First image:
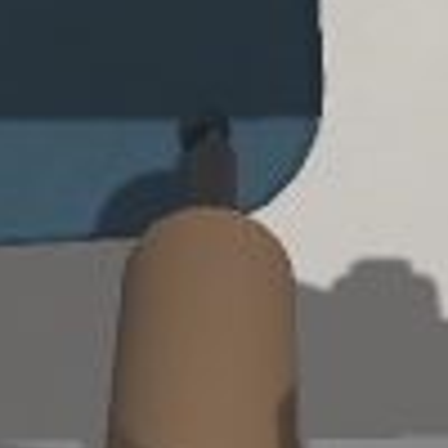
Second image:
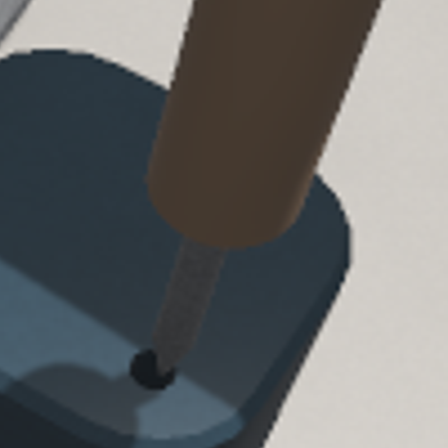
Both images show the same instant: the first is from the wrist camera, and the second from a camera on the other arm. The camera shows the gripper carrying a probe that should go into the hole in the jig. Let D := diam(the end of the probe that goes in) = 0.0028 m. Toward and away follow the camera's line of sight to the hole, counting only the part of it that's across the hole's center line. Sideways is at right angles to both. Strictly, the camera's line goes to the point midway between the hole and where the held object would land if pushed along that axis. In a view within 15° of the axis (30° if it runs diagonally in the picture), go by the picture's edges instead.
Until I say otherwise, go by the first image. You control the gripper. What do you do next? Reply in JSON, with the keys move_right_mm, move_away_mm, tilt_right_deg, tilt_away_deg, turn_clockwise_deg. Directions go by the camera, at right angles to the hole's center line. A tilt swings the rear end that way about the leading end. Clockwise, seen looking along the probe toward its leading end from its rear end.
{"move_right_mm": -0.7, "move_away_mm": 0.1, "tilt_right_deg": 1, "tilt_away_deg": -2, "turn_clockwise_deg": 0}
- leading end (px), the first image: (214, 131)
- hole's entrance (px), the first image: (203, 132)
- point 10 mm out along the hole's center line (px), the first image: (203, 196)
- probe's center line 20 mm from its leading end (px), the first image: (208, 279)
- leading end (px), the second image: (162, 372)
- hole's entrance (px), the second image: (152, 370)
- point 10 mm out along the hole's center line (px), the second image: (185, 284)
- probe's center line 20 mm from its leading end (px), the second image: (222, 192)
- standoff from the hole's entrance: 0.2 mm
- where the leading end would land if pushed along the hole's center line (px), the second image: (162, 373)
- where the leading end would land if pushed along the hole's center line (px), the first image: (214, 130)
